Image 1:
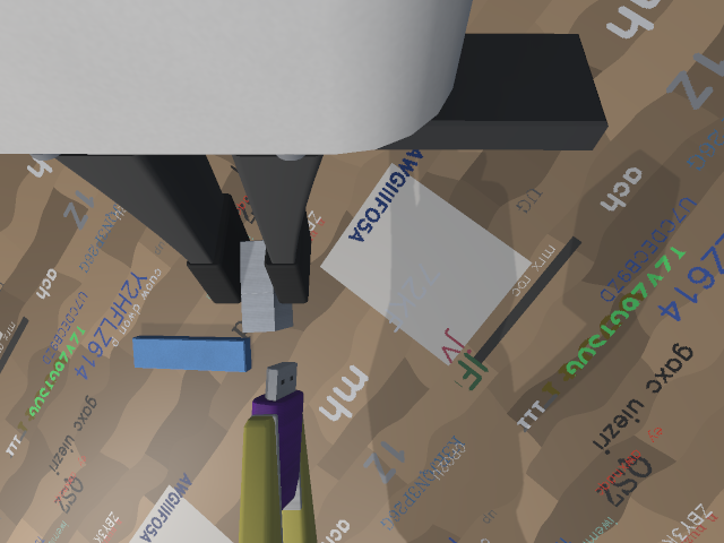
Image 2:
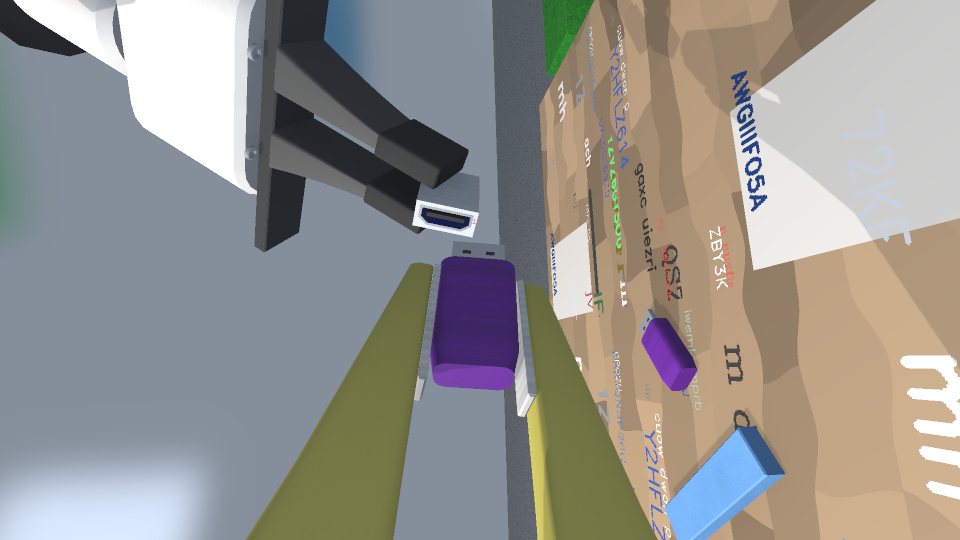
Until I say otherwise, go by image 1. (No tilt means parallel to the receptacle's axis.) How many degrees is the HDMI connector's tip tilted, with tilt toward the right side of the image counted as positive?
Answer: 5.7°

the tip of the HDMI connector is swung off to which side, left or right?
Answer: right

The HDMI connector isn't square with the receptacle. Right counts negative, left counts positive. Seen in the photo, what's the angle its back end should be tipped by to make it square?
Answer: -5.7°

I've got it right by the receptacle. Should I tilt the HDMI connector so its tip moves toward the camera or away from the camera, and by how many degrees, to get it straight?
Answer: Tip away from the camera, 2.3°

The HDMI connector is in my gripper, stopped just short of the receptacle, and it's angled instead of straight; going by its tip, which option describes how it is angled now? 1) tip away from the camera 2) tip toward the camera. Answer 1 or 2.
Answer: 2

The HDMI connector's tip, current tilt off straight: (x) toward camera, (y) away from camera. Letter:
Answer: x

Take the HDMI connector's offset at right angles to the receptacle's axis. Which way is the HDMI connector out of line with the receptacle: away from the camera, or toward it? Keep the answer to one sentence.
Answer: It is out of line away from the camera.

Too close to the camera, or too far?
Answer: Too far.

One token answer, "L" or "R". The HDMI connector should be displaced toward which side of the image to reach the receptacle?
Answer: L

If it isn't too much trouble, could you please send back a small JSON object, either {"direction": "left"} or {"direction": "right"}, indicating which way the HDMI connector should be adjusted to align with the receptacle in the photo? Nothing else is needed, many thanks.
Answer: {"direction": "left"}

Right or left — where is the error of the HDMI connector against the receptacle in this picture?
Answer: Right
